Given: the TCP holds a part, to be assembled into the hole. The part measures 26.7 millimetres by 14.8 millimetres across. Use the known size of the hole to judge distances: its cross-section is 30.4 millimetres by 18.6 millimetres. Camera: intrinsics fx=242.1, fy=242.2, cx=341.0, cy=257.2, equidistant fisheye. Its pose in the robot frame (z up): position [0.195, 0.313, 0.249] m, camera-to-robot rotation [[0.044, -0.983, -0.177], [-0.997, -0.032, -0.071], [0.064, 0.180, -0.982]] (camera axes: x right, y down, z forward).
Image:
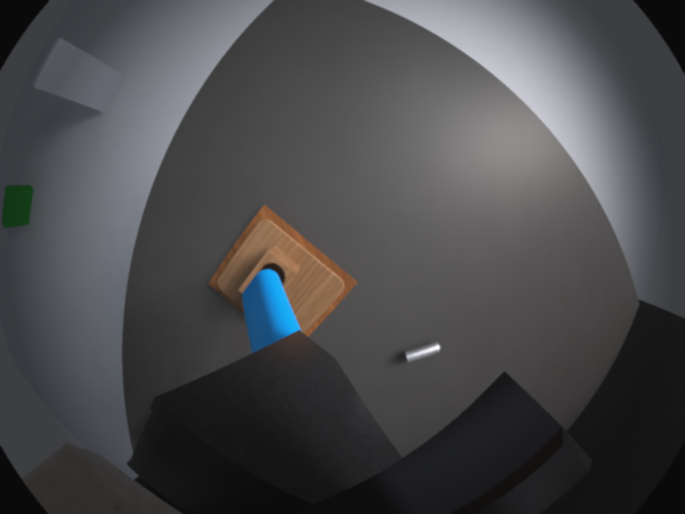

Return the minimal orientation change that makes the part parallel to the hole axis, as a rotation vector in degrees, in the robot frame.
[-22, 18, 0]
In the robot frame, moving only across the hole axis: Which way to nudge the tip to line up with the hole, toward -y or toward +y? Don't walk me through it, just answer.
+y
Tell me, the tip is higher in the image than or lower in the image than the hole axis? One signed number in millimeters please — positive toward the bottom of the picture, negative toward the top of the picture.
-7.2
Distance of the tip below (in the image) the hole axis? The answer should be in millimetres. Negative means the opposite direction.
-7.2
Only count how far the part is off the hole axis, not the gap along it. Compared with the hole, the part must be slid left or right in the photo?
Left
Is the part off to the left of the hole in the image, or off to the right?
It's off to the right.
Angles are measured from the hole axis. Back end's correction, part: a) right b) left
b
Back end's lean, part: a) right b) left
a
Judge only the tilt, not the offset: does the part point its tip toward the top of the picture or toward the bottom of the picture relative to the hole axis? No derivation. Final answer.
up
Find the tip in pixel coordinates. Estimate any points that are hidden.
[260, 288]
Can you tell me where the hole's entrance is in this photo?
[266, 282]
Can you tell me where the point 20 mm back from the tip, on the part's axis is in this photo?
[266, 310]
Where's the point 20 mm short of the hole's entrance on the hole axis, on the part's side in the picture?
[259, 291]
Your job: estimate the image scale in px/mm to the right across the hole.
1.3
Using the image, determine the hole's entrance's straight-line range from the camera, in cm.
17.5 cm
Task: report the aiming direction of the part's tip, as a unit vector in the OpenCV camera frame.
[-0.41, -0.46, 0.78]
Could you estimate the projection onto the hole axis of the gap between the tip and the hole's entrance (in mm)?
35.3
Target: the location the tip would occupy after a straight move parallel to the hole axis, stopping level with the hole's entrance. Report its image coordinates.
[273, 272]
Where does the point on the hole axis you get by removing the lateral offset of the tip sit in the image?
[252, 299]
